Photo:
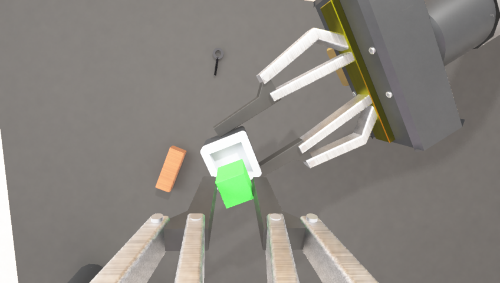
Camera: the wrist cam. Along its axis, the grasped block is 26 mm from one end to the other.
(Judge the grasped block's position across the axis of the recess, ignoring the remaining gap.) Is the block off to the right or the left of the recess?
It's off to the right.
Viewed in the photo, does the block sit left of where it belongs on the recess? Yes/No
No
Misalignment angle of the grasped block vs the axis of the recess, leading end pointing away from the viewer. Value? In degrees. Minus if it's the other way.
-1
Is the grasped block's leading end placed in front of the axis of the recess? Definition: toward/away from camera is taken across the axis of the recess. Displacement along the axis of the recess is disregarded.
no
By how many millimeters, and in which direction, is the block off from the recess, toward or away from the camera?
4.4 mm away from the camera
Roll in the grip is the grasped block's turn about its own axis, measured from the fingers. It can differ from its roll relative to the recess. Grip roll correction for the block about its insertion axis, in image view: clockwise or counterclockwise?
clockwise
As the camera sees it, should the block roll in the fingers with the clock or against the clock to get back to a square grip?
with the clock
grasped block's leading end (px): (234, 174)
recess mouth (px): (231, 163)
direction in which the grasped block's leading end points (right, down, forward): [-0.07, -0.28, 0.96]
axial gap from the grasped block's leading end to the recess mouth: 10.4 mm
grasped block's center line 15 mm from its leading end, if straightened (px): (234, 183)
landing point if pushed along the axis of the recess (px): (234, 169)
